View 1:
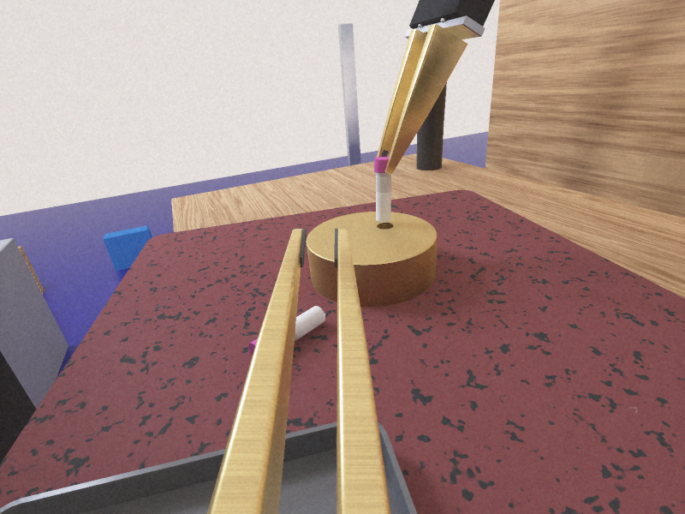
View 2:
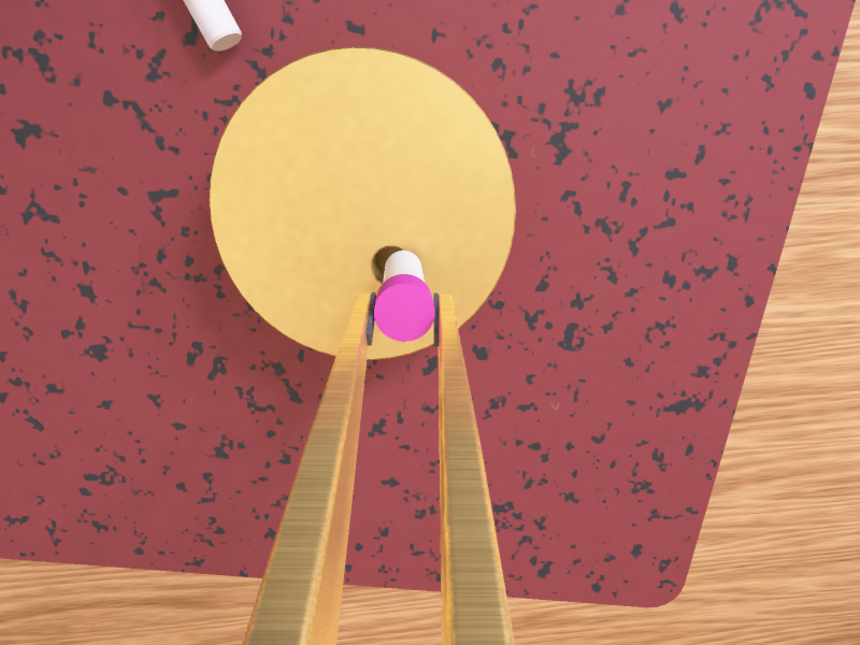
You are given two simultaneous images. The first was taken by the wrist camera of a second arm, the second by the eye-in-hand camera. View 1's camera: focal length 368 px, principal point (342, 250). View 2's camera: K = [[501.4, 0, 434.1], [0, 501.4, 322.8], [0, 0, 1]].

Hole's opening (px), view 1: (385, 225)
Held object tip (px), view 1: (383, 220)
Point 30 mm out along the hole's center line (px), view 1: (384, 194)
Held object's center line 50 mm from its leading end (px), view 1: (383, 165)
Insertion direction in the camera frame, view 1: [0.08, 0.90, 0.43]
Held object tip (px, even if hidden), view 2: (403, 268)
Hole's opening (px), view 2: (391, 266)
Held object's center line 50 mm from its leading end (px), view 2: (404, 306)
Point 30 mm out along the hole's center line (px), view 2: (385, 279)
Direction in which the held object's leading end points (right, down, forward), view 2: [-0.07, -0.32, 0.95]
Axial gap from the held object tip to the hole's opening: 0.36 cm
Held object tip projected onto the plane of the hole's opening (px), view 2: (403, 266)
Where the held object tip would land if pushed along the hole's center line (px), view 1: (383, 224)
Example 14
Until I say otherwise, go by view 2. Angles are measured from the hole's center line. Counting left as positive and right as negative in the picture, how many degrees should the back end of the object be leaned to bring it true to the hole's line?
2.4°
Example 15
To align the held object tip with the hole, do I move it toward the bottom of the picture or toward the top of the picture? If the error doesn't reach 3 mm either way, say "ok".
ok
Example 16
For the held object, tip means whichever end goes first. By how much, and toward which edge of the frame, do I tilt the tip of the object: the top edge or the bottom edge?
3.5° toward the bottom edge
